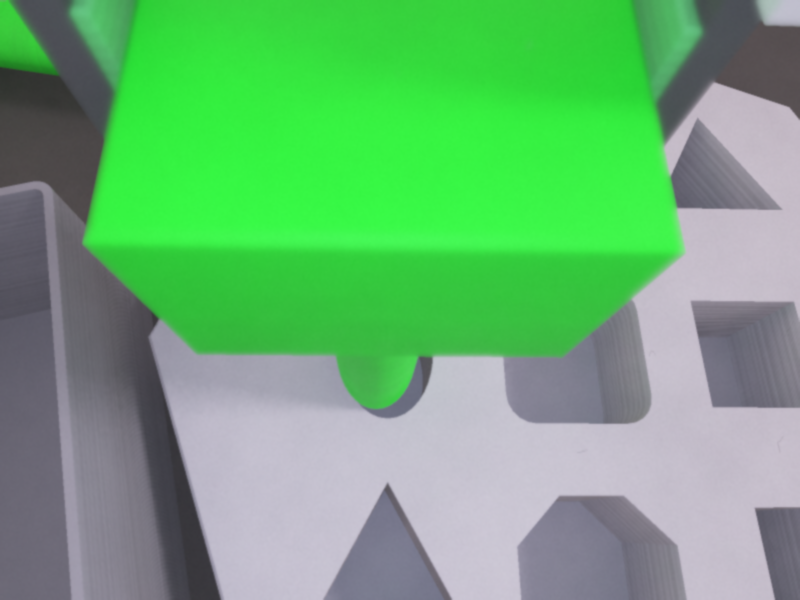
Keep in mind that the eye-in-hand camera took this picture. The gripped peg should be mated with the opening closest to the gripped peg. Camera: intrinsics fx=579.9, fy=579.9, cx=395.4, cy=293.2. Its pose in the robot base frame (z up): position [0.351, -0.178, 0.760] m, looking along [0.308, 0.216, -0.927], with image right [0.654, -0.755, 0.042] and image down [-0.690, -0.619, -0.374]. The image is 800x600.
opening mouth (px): (387, 349)
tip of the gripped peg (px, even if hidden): (376, 346)
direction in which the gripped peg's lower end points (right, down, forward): [-0.04, 0.36, 0.93]
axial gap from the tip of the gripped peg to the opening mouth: 3 mm
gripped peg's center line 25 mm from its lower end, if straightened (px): (377, 320)
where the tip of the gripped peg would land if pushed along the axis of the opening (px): (376, 348)
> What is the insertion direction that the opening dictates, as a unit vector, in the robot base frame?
[0.00, 0.00, -1.00]
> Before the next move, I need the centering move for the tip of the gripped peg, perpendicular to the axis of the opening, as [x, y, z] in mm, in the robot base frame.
[2.2, -2.9, 0.0]
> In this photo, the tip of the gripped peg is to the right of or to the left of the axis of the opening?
left
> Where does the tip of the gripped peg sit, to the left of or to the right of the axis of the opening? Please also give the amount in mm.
4 mm left
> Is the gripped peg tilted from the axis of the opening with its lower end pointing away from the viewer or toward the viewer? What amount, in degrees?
1° away
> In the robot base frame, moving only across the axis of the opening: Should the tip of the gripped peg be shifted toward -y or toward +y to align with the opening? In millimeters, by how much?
3 mm -y
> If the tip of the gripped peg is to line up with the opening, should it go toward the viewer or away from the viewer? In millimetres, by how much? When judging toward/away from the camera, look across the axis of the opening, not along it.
0 mm
